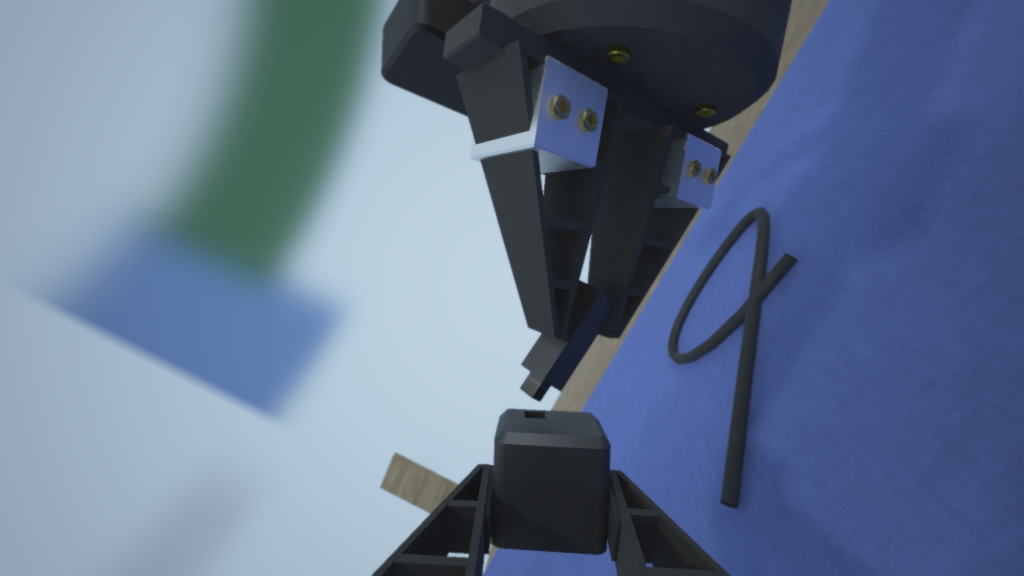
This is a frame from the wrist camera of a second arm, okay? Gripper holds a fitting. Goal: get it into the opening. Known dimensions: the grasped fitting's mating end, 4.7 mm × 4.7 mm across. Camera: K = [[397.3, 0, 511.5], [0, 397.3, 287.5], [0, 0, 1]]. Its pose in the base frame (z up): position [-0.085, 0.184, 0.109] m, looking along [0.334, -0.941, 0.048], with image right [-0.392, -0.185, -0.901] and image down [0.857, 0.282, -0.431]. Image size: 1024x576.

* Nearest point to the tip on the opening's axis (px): (535, 395)
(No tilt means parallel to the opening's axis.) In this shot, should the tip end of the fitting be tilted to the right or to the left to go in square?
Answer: It should be tilted to the right.
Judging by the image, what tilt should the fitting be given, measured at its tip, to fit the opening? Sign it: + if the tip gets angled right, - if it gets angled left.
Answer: 32°
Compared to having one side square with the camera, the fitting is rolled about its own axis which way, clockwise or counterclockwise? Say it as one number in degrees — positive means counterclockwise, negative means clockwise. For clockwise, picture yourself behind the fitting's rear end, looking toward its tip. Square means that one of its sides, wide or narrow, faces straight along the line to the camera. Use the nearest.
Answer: -32
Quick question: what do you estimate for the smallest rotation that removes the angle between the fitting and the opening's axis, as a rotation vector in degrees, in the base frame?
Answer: [-13, 29, -8]
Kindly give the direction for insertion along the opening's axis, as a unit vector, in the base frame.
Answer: [0.88, 0.27, -0.40]
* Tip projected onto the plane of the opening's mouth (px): (529, 414)
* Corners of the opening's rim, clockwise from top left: (524, 410), (544, 411), (545, 418), (524, 417)
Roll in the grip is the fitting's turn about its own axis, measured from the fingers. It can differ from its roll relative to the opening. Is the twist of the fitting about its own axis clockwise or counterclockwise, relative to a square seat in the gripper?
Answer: Counterclockwise
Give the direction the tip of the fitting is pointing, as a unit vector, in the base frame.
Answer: [0.89, 0.43, 0.15]
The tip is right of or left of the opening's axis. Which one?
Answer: Left
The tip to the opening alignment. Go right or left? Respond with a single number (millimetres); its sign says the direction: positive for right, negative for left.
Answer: +1.5
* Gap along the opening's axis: 5.1 mm
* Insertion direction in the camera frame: [-0.03, 1.00, 0.02]
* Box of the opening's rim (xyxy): [524, 410, 545, 418]
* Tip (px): (529, 395)
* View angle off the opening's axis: 72 degrees
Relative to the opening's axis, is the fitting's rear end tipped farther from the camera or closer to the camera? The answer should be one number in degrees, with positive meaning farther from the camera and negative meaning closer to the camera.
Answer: +10
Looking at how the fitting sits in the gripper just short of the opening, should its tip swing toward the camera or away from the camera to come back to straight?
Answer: Its tip should swing 10° away from the camera.
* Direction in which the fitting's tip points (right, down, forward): [-0.56, 0.82, -0.10]
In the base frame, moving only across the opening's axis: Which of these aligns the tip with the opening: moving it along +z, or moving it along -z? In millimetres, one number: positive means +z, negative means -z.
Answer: -1.4
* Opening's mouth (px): (534, 414)
